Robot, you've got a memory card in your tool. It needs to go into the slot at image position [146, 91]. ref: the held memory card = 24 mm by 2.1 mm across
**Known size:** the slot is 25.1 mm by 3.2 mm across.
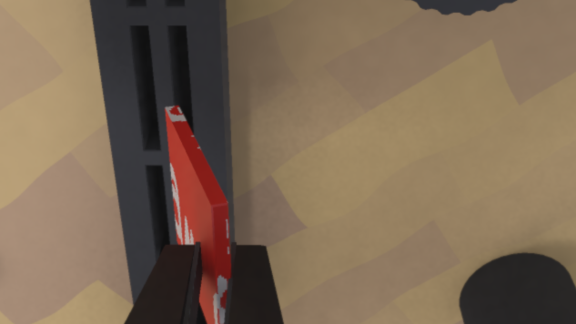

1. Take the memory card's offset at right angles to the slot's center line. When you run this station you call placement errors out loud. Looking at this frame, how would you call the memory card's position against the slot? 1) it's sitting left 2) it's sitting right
2
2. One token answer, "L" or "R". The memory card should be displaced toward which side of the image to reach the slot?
L
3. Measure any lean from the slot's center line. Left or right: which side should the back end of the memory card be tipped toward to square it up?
Left
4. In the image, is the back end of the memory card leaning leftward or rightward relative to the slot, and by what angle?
Rightward, 15°
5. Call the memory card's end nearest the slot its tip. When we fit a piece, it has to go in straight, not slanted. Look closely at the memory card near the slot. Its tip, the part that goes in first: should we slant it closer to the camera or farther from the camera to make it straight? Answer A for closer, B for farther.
A
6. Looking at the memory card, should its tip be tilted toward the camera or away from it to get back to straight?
toward
